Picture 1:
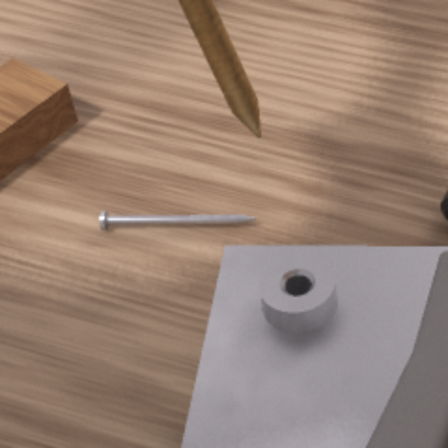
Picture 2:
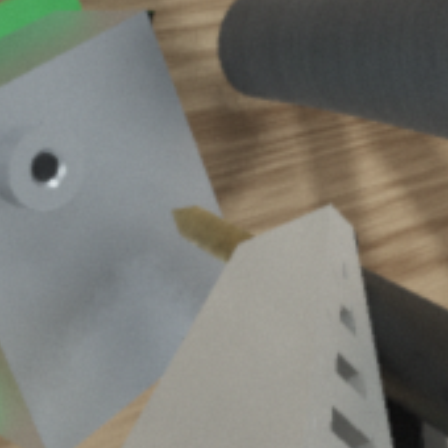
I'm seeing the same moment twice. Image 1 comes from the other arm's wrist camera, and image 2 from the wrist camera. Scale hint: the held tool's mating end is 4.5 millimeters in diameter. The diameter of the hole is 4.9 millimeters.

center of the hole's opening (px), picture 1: (297, 282)
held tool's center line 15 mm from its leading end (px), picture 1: (225, 64)
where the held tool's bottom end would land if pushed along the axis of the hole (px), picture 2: (37, 182)
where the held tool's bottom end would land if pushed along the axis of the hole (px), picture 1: (282, 287)

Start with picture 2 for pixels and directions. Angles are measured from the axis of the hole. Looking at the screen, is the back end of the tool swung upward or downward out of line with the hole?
downward

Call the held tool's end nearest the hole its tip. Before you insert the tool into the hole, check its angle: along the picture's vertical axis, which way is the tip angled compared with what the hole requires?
Up

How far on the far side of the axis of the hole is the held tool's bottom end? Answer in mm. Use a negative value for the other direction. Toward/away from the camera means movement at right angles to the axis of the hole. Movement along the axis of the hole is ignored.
-1.2

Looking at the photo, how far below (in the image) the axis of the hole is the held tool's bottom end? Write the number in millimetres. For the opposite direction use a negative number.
2.5

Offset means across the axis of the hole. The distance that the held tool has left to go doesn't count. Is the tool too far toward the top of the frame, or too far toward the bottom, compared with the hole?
Too far toward the bottom
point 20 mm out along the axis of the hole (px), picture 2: (115, 181)

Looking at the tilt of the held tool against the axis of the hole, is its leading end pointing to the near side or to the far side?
far side

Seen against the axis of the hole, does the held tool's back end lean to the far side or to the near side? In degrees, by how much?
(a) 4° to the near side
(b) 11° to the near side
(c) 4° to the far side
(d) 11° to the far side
b
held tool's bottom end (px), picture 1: (259, 136)
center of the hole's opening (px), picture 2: (48, 168)
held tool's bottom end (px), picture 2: (173, 211)
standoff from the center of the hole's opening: 37.3 mm
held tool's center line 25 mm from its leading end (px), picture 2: (255, 259)
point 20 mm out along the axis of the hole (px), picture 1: (286, 206)
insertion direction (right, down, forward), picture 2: [-0.69, 0.04, 0.72]
